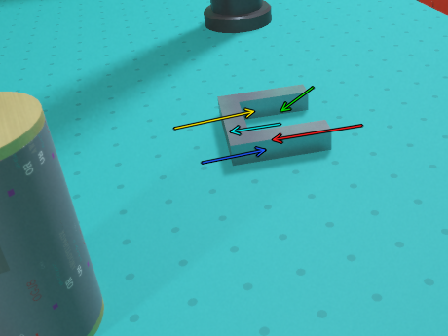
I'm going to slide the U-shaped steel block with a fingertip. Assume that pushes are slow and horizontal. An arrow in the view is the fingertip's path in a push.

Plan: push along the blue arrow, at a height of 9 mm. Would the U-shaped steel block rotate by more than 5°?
Yes
